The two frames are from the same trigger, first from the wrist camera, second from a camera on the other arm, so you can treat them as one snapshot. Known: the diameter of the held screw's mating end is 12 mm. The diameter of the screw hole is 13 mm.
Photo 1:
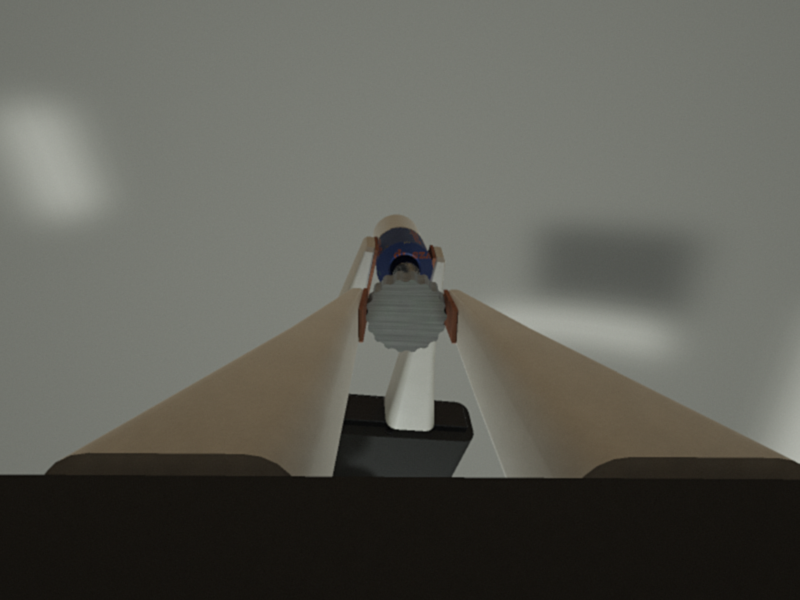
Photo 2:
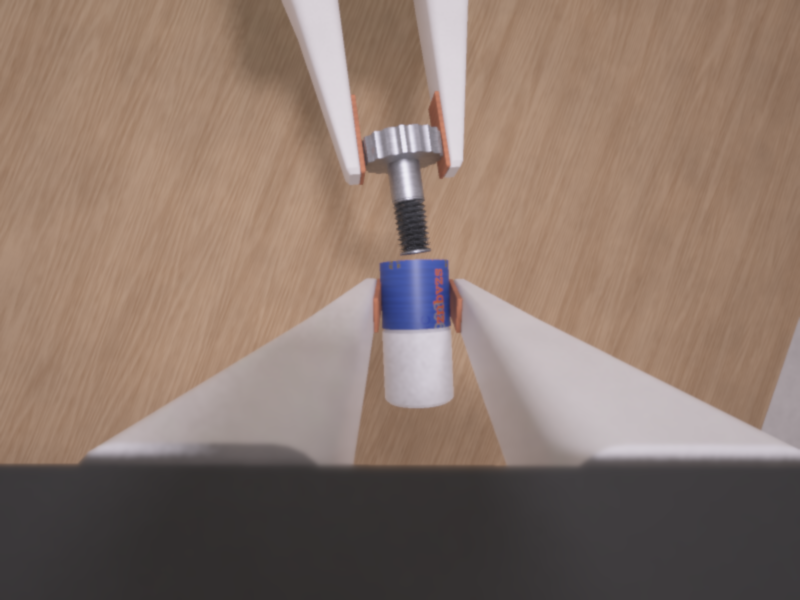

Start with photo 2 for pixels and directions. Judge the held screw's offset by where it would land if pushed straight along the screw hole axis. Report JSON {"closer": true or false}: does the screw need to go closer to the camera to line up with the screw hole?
{"closer": false}
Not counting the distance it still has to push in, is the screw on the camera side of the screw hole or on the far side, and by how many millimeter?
On the camera side, 1 mm.
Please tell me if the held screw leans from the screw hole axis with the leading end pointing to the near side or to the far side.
far side
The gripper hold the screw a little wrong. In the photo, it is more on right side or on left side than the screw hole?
Right side
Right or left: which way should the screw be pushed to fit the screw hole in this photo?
It should be pushed to the left.
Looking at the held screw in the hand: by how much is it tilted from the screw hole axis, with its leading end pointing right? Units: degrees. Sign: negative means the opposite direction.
6
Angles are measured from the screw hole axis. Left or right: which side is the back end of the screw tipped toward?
Left
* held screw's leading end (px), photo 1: [406, 274]
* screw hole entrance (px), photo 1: [404, 269]
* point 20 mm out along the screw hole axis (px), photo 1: [409, 286]
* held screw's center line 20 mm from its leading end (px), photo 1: [406, 293]
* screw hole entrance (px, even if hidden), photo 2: [413, 261]
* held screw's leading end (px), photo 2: [415, 253]
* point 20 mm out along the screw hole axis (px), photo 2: [411, 206]
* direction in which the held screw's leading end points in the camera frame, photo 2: [0.14, 0.99, 0.06]
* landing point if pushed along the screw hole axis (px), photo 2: [416, 261]
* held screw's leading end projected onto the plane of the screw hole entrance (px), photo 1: [405, 272]
